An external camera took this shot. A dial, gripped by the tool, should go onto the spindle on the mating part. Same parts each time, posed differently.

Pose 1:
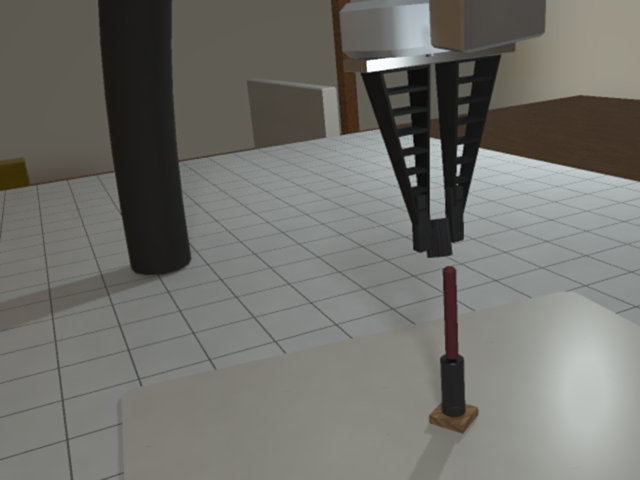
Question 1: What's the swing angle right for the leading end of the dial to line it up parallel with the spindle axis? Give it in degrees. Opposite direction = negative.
-4

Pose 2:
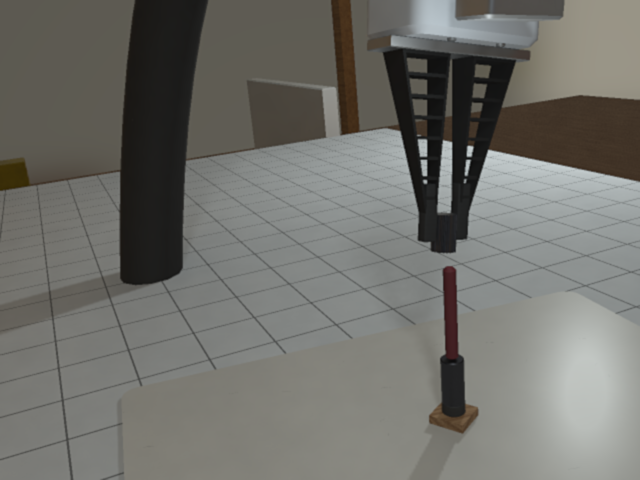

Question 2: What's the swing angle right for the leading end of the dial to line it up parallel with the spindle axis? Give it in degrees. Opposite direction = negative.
+4

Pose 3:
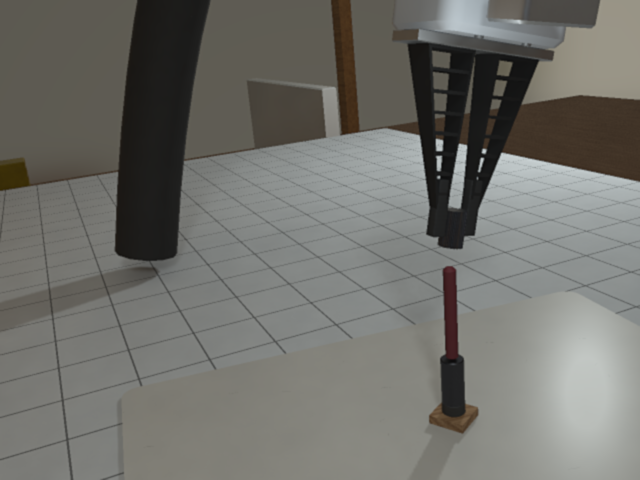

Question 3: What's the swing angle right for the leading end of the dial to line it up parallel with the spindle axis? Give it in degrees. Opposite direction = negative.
+9

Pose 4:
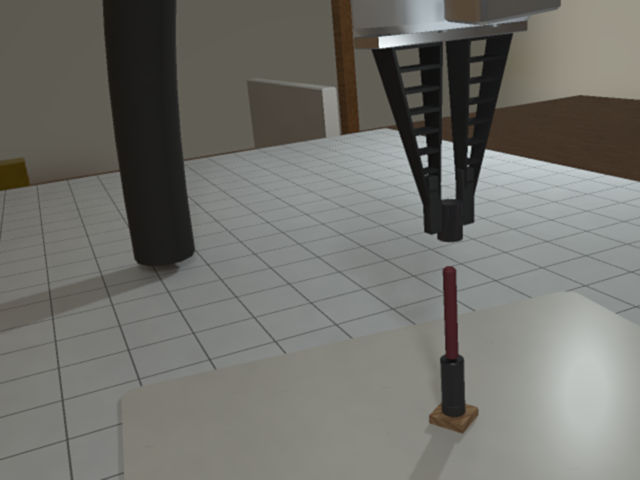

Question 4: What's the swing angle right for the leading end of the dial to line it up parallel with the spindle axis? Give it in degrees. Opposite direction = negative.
+3

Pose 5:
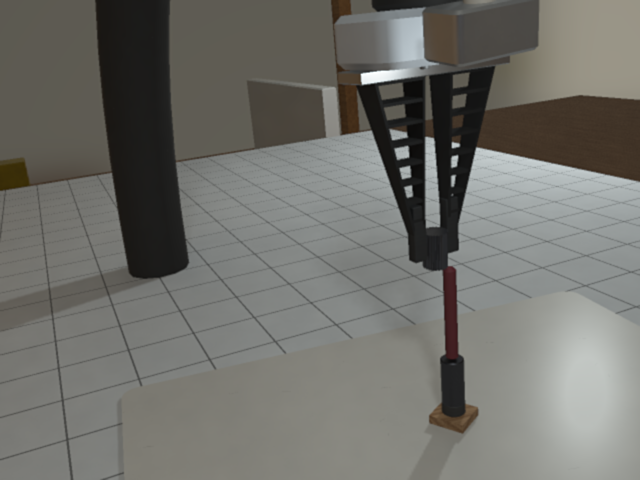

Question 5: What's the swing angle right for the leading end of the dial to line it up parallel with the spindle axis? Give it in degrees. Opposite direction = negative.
+1

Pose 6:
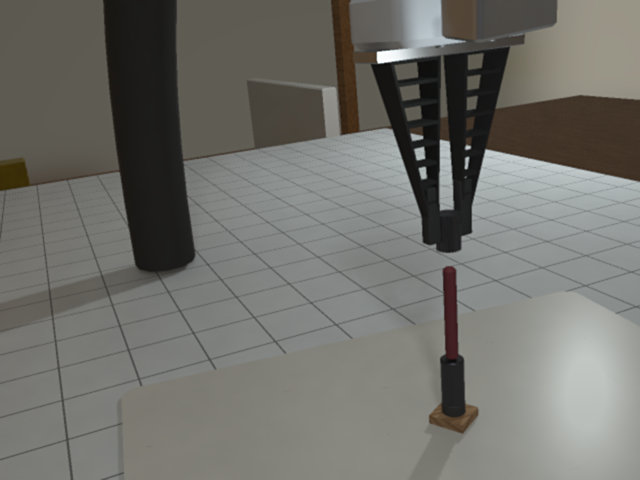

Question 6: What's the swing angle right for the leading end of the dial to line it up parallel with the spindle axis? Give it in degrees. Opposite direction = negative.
0

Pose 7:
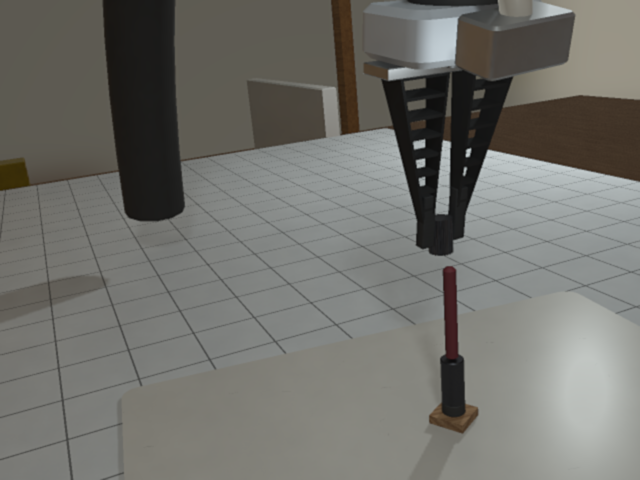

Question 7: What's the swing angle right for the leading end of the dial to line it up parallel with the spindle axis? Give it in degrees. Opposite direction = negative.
0

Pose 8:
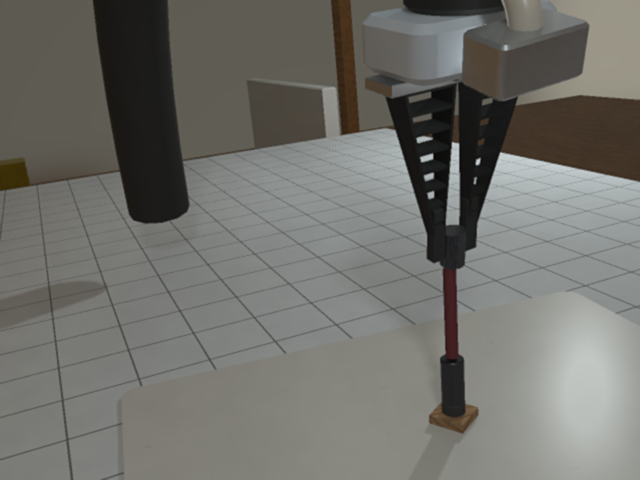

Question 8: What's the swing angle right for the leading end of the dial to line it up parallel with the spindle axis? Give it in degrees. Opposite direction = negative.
+3
